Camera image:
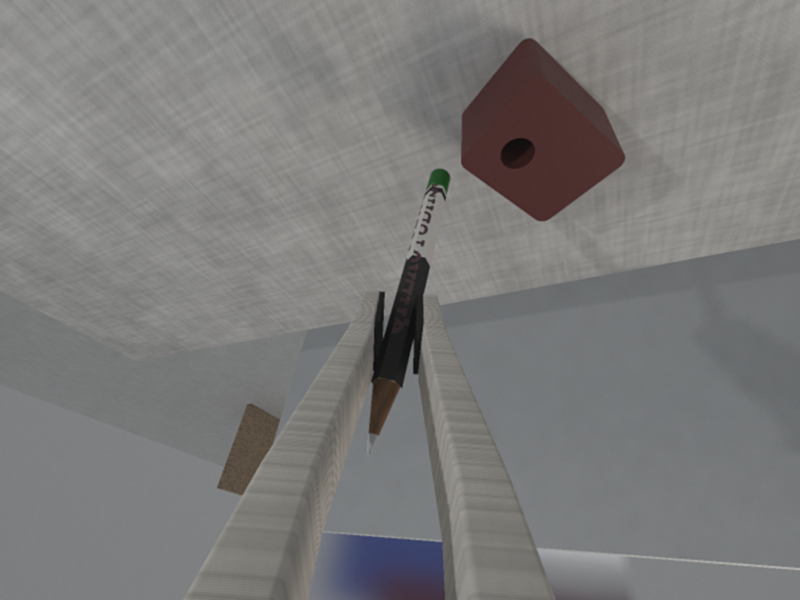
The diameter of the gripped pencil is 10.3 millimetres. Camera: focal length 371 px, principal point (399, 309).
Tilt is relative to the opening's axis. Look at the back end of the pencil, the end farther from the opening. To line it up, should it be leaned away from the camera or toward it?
Away
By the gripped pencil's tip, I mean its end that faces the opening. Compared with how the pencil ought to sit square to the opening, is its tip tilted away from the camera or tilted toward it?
Away from the camera
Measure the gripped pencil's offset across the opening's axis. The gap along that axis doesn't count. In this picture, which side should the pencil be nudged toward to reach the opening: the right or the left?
It should be nudged toward the right.
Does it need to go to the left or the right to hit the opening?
right
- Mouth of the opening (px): (517, 153)
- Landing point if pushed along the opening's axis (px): (441, 156)
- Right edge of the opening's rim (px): (534, 151)
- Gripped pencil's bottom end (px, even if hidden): (440, 176)
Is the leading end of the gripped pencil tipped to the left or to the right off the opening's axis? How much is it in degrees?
6° right
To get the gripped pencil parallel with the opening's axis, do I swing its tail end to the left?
No
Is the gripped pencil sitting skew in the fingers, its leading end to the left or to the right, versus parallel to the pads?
Right
